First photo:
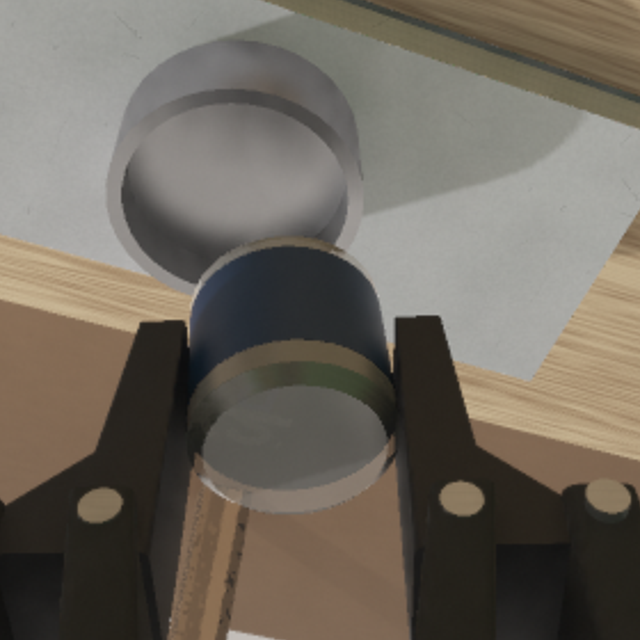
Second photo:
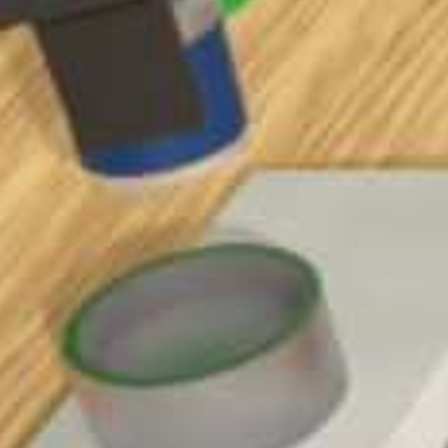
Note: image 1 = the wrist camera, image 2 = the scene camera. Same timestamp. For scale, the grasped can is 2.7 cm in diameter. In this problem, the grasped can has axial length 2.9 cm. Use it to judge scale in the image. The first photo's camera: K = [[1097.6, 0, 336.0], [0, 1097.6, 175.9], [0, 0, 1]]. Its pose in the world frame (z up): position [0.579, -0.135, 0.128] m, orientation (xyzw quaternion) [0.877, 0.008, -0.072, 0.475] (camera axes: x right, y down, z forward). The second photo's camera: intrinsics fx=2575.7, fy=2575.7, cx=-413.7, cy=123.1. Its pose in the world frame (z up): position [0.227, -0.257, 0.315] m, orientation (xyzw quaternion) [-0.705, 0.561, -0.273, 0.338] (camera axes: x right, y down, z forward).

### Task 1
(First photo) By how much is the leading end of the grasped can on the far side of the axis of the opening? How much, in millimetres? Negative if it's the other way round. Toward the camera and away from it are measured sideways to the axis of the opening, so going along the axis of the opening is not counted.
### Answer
2

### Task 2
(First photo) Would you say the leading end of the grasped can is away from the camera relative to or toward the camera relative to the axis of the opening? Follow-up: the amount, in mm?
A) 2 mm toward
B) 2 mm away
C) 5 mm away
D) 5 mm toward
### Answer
B

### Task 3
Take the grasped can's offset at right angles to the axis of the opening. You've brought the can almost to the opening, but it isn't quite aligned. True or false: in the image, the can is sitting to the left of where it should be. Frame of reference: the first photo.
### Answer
False

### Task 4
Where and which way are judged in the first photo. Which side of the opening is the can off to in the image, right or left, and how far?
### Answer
Right, 8 mm

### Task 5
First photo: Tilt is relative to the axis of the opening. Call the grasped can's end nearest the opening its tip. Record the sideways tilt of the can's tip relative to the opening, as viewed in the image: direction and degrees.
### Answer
Left, 3°

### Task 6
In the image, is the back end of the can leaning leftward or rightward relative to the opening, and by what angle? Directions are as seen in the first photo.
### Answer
Rightward, 3°

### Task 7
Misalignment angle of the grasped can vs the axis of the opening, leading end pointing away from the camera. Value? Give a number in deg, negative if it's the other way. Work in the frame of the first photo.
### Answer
-1

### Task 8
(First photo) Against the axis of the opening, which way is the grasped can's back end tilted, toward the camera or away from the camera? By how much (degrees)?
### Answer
1 degree away
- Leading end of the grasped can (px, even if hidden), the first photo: [284, 302]
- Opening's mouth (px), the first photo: [235, 202]
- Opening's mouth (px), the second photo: [189, 312]
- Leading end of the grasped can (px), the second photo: [169, 162]
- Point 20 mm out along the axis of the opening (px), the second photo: [154, 205]
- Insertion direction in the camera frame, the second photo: [0.36, 0.86, 0.35]
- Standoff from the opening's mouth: 23 mm
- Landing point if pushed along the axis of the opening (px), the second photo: [208, 284]
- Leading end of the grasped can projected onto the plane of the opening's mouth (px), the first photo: [286, 214]

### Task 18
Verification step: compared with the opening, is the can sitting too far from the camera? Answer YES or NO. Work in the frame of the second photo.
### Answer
YES
